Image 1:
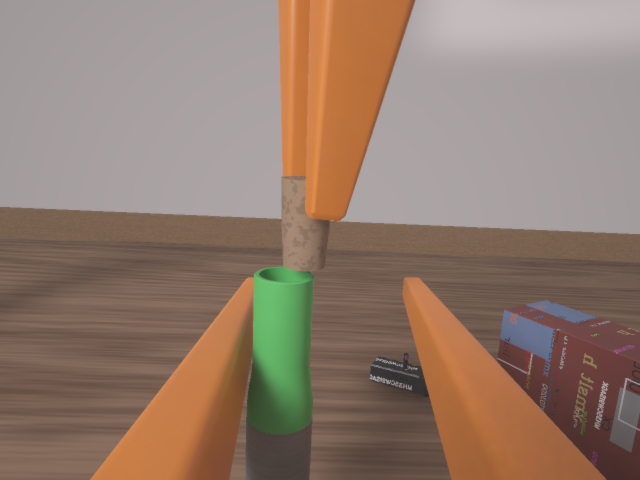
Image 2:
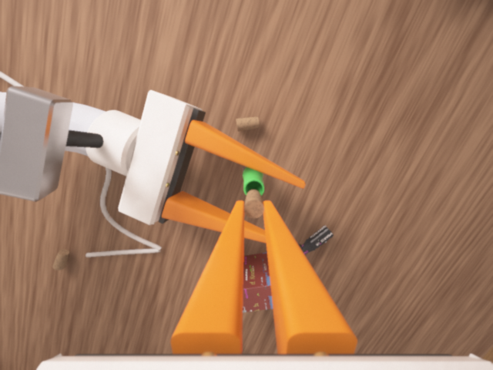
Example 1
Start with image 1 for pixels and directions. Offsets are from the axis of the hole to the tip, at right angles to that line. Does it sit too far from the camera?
Yes.
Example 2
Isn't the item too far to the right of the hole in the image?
Yes
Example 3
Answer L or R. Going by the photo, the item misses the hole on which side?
R
